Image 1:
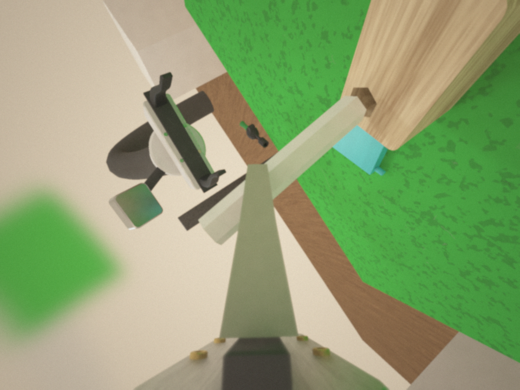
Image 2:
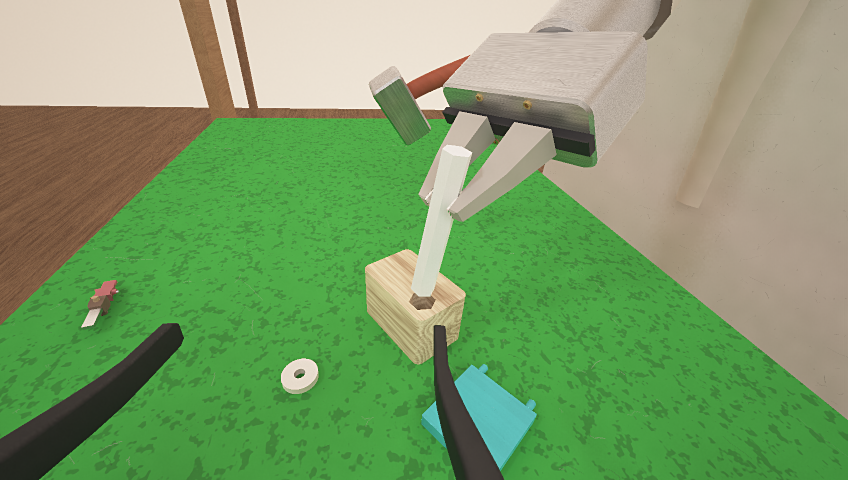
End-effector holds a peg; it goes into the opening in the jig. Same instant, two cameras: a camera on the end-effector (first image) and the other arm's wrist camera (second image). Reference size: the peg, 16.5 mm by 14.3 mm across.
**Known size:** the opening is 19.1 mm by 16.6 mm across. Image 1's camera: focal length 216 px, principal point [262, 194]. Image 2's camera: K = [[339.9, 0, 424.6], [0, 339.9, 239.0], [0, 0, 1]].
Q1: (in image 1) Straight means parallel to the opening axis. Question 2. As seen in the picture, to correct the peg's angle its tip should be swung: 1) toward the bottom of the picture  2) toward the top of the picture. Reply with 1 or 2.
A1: 1
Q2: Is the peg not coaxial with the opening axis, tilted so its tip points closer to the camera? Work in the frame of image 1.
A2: yes
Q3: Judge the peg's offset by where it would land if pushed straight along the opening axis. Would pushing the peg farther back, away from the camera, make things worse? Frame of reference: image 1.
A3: No
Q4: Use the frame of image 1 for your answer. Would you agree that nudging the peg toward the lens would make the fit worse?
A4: Yes
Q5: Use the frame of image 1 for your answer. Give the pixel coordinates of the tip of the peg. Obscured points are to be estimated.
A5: [353, 108]
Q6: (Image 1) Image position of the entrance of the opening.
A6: [361, 102]
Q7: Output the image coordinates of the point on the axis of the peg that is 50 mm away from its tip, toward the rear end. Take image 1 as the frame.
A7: [285, 167]
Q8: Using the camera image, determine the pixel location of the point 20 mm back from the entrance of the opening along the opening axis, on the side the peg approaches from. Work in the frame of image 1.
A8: [335, 119]
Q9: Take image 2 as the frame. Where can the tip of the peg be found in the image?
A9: [422, 288]
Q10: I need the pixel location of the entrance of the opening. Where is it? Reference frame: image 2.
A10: [422, 300]
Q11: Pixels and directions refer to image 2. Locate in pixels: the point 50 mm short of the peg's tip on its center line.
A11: [437, 228]
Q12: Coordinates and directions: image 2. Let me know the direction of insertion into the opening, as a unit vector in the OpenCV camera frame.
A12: [-0.06, 0.83, 0.55]
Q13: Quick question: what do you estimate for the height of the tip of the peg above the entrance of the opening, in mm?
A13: 8.8 mm
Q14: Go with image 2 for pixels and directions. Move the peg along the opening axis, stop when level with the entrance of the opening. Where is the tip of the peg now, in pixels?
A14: [421, 298]
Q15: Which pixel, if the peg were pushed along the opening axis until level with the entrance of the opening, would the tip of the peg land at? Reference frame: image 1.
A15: [364, 100]
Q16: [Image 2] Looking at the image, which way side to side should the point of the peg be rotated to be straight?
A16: Right
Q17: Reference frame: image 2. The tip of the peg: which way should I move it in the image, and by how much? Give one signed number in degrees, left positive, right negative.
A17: -7°
